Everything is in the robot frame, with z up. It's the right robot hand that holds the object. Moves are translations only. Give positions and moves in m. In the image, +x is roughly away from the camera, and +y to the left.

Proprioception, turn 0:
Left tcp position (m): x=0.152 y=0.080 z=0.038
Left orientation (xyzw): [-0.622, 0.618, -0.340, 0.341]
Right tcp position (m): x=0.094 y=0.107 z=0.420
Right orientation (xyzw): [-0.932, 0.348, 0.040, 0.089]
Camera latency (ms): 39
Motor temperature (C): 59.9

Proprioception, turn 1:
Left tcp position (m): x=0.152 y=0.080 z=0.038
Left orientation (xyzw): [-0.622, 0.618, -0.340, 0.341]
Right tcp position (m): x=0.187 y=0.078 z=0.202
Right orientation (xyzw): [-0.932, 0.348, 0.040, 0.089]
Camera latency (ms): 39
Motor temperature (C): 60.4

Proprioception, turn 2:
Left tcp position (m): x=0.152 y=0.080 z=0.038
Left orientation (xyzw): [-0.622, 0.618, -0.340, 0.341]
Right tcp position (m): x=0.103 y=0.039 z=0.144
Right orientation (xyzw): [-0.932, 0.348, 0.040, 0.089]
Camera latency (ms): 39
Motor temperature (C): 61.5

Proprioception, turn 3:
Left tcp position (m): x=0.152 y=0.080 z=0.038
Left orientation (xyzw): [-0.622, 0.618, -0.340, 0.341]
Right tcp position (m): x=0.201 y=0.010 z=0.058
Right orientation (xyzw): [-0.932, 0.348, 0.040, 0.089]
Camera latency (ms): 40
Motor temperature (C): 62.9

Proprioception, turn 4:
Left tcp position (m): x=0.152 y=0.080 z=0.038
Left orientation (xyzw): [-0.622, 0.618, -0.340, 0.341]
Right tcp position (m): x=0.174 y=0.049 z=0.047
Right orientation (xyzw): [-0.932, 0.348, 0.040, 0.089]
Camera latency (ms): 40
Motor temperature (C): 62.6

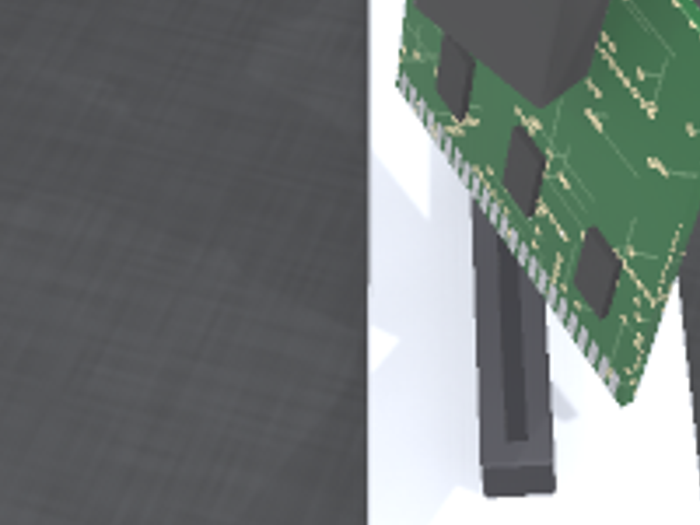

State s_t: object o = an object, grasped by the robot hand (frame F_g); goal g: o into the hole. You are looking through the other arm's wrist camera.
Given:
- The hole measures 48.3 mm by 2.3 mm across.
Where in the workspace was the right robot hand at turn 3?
x=0.201 y=0.010 z=0.058
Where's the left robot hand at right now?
x=0.152 y=0.080 z=0.038
